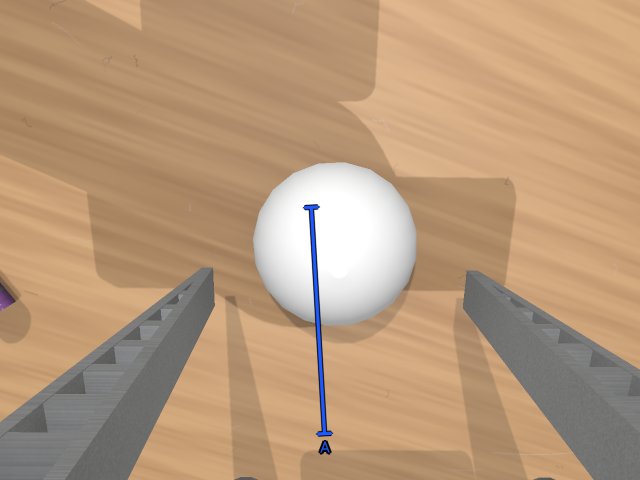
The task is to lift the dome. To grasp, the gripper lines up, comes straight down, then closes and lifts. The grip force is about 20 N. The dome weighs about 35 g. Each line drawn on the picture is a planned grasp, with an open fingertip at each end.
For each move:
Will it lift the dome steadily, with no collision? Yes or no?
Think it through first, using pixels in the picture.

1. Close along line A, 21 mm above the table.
Open fingertips: (311, 207) and (324, 433)
Way in: a finger hits the dome at (326, 208).
Answer: No
